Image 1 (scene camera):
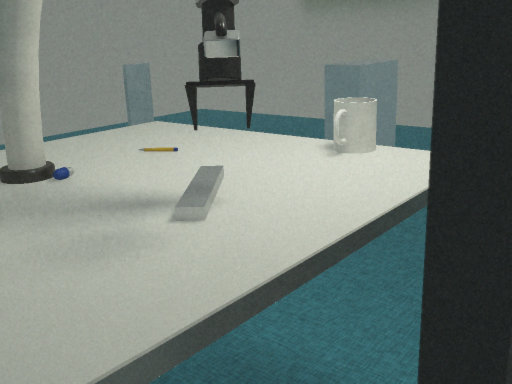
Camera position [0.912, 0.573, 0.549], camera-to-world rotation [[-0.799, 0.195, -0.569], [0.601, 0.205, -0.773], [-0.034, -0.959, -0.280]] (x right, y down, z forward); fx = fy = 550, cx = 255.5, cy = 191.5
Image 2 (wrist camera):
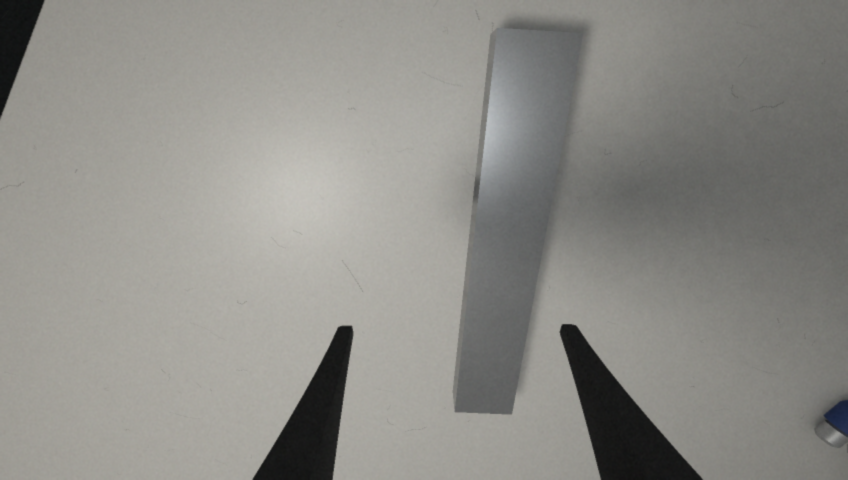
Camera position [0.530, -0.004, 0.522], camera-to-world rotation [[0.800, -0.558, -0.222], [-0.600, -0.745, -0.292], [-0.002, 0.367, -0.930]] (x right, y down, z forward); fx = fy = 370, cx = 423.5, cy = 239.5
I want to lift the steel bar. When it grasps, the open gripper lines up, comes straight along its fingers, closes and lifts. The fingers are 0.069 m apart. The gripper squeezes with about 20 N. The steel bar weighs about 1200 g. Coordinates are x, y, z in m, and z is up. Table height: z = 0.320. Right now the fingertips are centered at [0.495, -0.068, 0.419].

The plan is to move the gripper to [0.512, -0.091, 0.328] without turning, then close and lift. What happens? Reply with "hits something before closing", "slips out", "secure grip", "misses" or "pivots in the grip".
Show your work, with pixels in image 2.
Open fingertips: [431, 245] and [552, 244]
Their height above the table: 0.008 m
Way in: clear.
The fingers overlap it by 0.011 m from their tips.
Width at the pads: 0.037 m
Once gripped, the pads press on it head-on.
Weight: about 1200 g
Center of mass: [502, 253]
The pads can hold that.
Answer: secure grip

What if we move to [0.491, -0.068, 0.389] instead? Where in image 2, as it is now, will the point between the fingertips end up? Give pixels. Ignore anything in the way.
[442, 290]

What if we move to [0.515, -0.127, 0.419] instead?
[594, 408]
